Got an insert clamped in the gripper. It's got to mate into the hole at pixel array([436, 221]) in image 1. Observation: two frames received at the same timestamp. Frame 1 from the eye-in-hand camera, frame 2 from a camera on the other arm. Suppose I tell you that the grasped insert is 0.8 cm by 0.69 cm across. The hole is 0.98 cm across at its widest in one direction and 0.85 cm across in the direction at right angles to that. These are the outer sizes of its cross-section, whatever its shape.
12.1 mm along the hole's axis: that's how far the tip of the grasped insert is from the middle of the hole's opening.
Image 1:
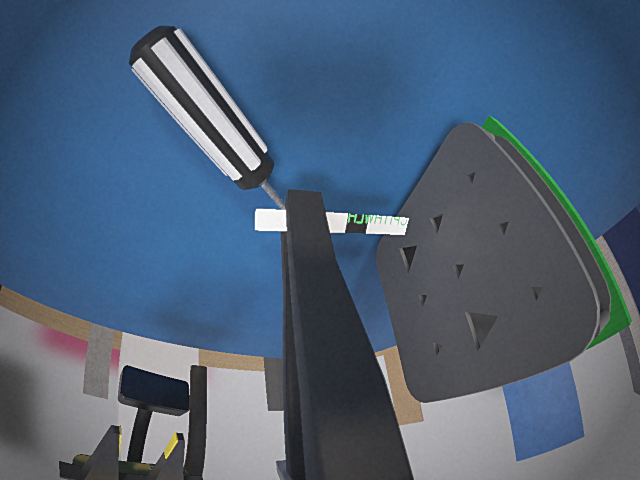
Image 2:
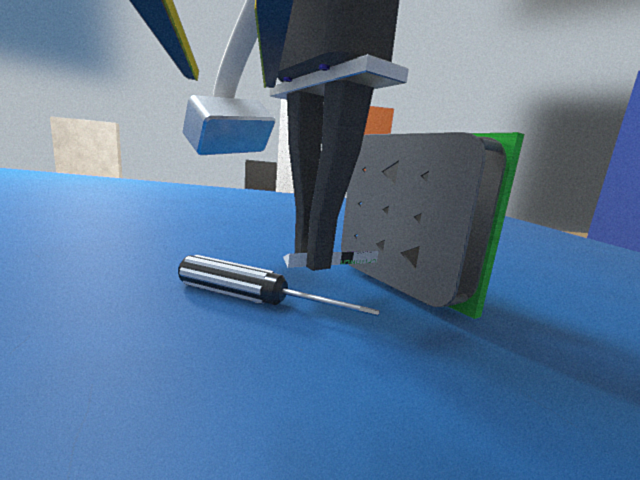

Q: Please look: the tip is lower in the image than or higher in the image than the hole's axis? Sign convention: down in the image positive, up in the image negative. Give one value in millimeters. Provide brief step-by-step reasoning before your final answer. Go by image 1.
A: Tip at (403, 224), hole at (436, 221)
Gap along the axis ≈ 12.1 mm
Pushed straight in, it lands at (424, 226)
Its miss has a component of 5.5 px down in the image
Scale that way ≈ 2.18 px/mm
Offset = 5.5 / 2.18 = 2.5 mm
Answer: 2.5
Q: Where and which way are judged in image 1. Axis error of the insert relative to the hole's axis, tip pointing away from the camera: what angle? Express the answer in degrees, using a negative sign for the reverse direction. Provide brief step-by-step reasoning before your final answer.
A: If it were straight, the insert would be seen about 56° from end-on
It's seen about 53° from end-on
Its back end leans 56 - 53 = 3° towards the camera, so its tip points away from the camera
Answer: 3
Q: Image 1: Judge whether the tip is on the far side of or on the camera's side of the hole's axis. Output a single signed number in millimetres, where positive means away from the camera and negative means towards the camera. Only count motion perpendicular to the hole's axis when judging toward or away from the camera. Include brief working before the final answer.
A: Image 1: tip at (403, 224), hole at (436, 221)
Image 2: tip at (375, 255), hole at (381, 245)
Let g be the gap along the axis, d the offset away from image 1's camera, and s the offset downward in image 1
s ≈ 2.5 mm
In image 1 it looks 14.7 mm out along the axis: 0.75 g + 0.66 d - 0.01 s = 14.7
In image 2 it looks 4.3 mm out along the axis: 0.72 g - 0.34 d - 0.61 s = 4.3
Solving: g = 12.1 mm, d = 8.5 mm
Answer: 8.5
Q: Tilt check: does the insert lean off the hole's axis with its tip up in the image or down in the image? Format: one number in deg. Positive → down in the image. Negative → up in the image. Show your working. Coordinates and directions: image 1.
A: Tip at (403, 224)
50 mm back along its center line: (294, 219)
If it were straight, that would be at (292, 217)
The difference has a component of 1.7 px down in the image
At about 2.64 px/mm, that's 1.7 / 2.64 = 0.6 mm
Its back end leans asin(0.6 / 50) = 1° that way, so its tip points up in the image
Answer: -1
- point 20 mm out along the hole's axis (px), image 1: (400, 218)
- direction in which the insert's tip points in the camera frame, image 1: [0.95, 0.02, 0.32]
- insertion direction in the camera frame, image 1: [0.96, 0.04, 0.27]
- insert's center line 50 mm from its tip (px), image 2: (309, 258)
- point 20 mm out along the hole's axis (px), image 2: (358, 247)
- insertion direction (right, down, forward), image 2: [0.83, -0.07, 0.55]
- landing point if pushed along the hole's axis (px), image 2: (388, 254)
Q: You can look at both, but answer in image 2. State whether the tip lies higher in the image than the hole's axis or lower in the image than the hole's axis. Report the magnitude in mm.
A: lower, 6.4 mm
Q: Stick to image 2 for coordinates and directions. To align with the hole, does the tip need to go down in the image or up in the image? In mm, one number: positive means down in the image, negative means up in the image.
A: -6.4
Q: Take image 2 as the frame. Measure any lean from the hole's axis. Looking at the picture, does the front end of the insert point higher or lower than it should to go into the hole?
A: lower
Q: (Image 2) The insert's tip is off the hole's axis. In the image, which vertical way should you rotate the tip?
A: Up
